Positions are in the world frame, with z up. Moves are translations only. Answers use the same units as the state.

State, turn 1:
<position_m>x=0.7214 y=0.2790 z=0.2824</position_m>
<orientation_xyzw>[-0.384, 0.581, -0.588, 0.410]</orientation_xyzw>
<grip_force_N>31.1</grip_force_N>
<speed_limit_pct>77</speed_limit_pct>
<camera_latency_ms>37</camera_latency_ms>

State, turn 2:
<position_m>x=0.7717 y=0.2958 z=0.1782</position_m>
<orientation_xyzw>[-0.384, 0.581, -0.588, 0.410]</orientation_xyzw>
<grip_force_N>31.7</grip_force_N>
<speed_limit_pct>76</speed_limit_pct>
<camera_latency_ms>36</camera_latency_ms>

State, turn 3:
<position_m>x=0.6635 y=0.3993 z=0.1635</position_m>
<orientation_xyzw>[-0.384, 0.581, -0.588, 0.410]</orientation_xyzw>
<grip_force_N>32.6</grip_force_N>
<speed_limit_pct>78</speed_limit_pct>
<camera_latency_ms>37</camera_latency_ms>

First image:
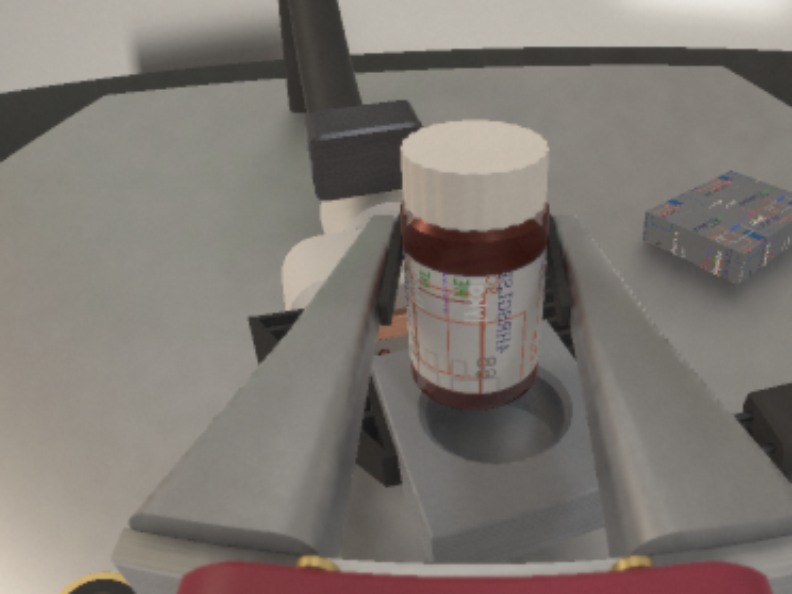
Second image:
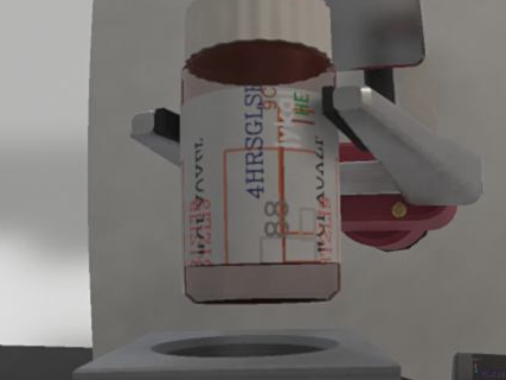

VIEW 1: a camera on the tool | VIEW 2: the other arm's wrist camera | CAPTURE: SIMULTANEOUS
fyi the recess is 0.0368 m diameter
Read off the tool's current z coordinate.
0.1635 m
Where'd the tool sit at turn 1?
x=0.7214 y=0.2790 z=0.2824
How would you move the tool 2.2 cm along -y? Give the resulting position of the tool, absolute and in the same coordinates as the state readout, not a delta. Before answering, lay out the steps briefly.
Now at x=0.6635 y=0.3993 z=0.1635
Move by x=0.0000 y=-0.0220 z=0.0000
x: 0.6635 + 0.0000 = 0.6635
y: 0.3993 - 0.0220 = 0.3773
z: 0.1635 + 0.0000 = 0.1635
Answer: x=0.6635 y=0.3773 z=0.1635
